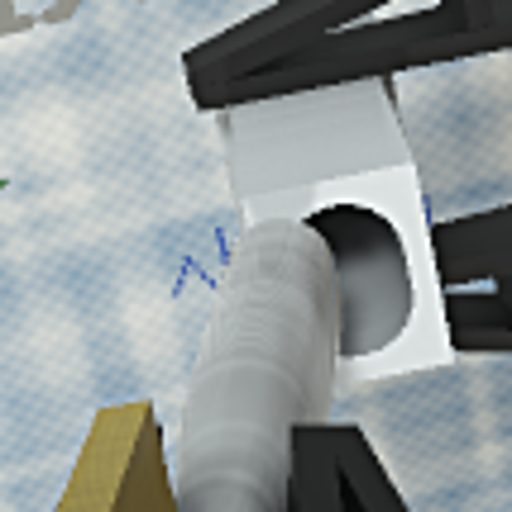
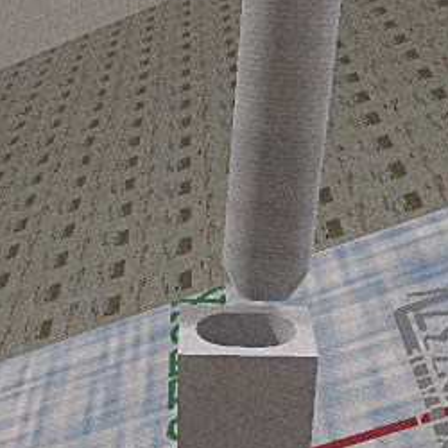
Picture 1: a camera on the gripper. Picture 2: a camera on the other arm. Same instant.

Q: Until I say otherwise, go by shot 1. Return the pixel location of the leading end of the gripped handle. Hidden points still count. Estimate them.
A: [288, 275]
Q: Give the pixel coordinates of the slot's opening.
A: [348, 281]
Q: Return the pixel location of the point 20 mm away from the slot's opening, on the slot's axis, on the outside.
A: [370, 365]
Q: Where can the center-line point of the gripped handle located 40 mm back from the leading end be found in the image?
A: [249, 449]
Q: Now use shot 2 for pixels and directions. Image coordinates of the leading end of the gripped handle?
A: [263, 295]
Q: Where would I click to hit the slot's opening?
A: [246, 329]
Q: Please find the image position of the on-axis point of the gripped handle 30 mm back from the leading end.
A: [287, 50]
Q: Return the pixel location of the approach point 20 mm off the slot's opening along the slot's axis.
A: [252, 174]
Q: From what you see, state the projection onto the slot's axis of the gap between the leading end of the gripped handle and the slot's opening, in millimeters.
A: 2.6 mm
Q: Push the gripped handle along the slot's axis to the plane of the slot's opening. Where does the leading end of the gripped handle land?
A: [262, 313]
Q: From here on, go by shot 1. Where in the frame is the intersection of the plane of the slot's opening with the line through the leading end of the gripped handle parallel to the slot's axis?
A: [286, 265]
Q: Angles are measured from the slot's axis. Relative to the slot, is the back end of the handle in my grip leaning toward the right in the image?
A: No
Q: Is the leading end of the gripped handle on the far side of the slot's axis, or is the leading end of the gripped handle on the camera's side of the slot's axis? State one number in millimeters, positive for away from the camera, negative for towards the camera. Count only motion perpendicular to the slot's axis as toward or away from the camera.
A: -2.4
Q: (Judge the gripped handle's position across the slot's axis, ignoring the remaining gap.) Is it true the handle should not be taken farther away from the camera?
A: No
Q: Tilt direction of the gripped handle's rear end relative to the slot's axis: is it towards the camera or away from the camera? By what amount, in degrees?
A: Towards, 3 degrees
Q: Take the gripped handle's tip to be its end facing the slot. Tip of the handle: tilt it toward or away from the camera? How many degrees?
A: Toward, 3°
